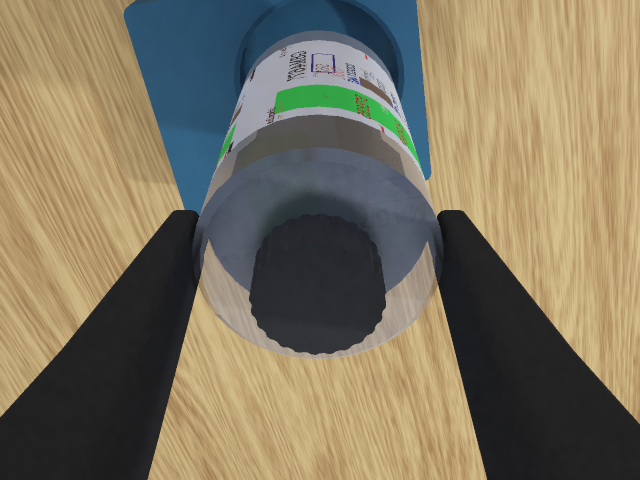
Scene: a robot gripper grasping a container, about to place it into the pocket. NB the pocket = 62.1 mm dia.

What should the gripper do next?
It's lined up and straight, so push it straight in.

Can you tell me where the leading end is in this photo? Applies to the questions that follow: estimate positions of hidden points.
(318, 108)

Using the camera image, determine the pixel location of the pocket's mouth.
(319, 82)

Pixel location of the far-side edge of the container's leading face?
(318, 174)

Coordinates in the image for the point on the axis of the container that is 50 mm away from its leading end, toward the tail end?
(318, 168)

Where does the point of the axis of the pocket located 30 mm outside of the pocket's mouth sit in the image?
(319, 108)

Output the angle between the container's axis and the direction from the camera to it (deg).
19 degrees

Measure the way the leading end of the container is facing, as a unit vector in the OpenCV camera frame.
[0.00, -0.51, 0.86]

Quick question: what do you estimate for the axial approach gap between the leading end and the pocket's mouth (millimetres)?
28.0 mm

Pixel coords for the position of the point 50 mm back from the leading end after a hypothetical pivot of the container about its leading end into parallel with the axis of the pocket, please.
(318, 168)

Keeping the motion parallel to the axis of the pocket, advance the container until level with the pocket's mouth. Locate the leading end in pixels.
(319, 84)
